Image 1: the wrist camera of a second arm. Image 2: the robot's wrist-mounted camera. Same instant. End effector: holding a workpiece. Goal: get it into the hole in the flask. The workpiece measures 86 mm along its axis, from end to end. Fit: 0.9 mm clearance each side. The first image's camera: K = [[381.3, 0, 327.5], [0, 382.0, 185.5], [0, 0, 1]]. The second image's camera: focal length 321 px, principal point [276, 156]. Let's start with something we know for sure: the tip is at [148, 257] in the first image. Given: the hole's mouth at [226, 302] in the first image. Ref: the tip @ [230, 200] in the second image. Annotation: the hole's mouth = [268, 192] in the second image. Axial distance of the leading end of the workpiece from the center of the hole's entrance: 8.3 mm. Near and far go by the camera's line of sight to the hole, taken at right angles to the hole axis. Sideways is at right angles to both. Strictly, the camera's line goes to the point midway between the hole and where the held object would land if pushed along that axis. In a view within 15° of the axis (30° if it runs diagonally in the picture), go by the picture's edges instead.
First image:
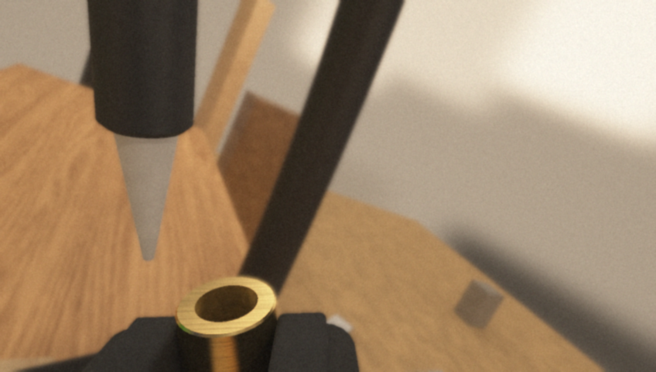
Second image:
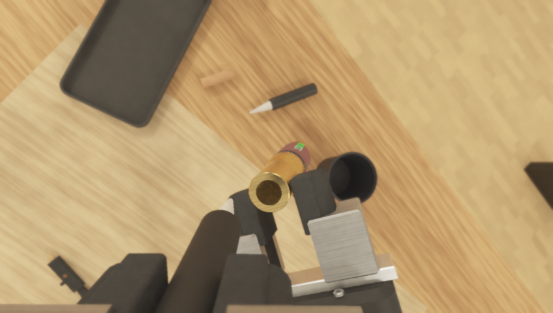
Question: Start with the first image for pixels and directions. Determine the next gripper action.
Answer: Tilt the workpiece's back end 7° to the left and 10° further from the camera, pivoting on its tip. Shift the workpiece 12.9 mm to the right and 8.2 mm nearer to the camera. Then push it straight in.
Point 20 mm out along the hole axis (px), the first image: [217, 205]
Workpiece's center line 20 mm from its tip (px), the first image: [147, 161]
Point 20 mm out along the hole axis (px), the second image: [257, 207]
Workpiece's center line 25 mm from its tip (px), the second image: [221, 225]
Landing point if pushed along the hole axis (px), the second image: [236, 194]
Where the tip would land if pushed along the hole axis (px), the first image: [154, 295]
